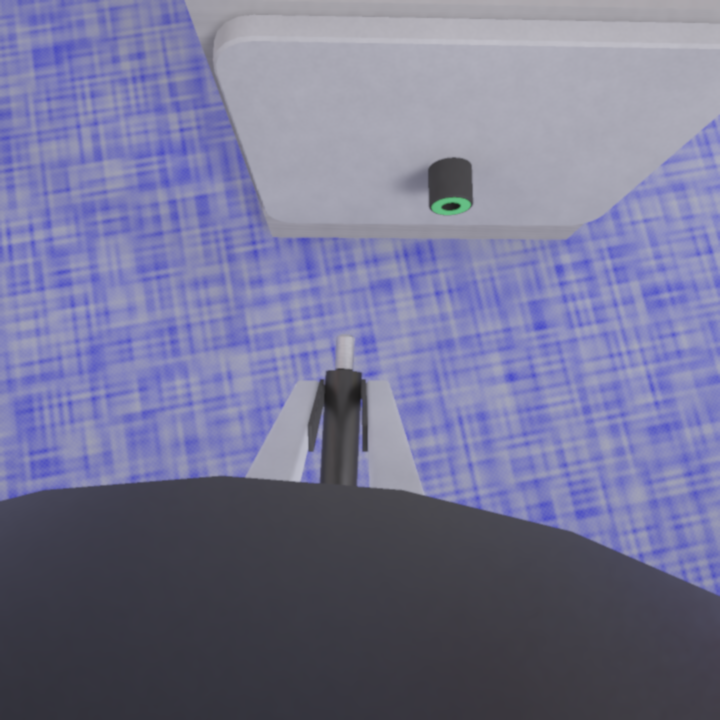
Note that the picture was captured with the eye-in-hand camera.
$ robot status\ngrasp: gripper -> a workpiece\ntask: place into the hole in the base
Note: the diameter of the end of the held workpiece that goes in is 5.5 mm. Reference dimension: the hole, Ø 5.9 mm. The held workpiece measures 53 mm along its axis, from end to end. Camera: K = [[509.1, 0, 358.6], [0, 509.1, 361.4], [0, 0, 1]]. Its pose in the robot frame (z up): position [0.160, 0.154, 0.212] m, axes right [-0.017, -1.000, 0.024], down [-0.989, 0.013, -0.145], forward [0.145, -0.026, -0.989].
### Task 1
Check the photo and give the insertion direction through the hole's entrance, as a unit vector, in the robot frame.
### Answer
[1.00, -0.02, 0.00]
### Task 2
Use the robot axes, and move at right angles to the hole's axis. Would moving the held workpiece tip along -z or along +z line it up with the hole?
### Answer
+z
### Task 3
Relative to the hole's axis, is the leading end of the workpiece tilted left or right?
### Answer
Right
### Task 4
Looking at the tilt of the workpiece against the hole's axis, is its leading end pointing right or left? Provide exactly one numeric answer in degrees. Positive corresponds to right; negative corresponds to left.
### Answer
3
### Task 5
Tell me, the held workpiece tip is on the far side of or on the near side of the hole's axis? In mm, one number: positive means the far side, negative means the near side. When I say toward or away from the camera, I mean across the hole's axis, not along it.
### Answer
2.3
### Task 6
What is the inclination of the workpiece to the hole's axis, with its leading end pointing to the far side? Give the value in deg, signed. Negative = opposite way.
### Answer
0
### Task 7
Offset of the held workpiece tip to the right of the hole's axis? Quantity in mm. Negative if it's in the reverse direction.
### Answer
-31.7
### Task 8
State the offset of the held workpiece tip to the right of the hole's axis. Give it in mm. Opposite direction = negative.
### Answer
-31.7
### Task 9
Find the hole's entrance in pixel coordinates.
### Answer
[450, 206]
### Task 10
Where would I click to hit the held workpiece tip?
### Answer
[345, 335]
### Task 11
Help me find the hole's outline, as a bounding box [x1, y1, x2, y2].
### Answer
[440, 202, 461, 210]
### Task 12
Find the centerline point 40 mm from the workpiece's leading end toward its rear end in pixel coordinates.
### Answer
[339, 472]
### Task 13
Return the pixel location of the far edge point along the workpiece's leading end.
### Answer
[346, 336]
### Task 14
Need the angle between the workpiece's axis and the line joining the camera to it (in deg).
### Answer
79°
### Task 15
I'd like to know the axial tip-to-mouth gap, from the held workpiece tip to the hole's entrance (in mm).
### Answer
38.2 mm
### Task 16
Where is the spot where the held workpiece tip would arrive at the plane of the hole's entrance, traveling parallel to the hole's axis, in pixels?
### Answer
[346, 213]
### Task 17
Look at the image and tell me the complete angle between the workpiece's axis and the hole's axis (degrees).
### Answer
3°
